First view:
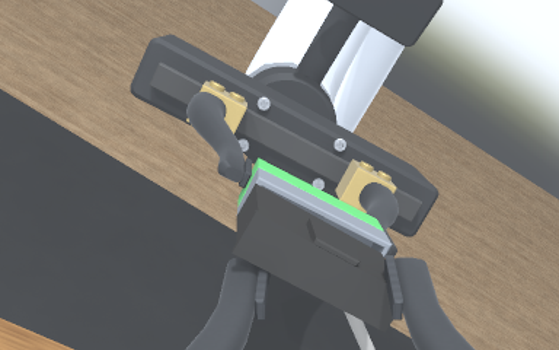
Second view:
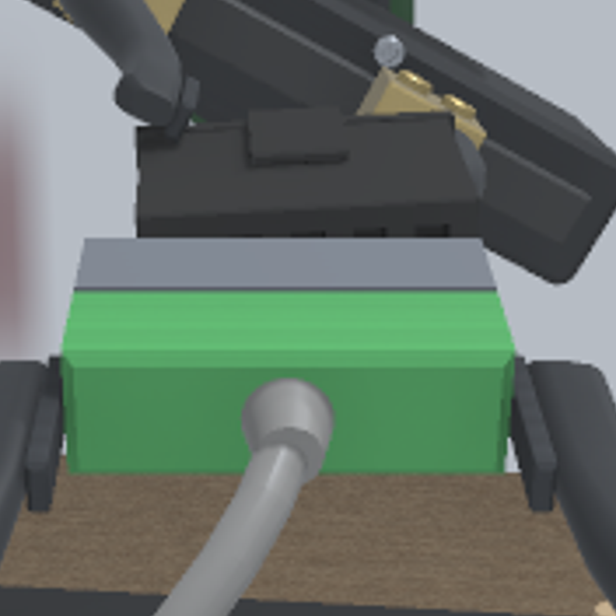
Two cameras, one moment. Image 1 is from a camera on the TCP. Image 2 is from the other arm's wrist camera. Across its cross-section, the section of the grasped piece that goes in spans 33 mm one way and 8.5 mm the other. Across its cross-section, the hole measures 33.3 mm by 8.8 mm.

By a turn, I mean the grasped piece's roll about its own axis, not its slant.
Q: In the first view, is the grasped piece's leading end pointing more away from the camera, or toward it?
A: away
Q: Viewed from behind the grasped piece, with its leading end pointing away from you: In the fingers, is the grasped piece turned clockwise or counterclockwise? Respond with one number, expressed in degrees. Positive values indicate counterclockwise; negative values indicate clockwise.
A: -31
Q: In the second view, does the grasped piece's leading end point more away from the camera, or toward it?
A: toward
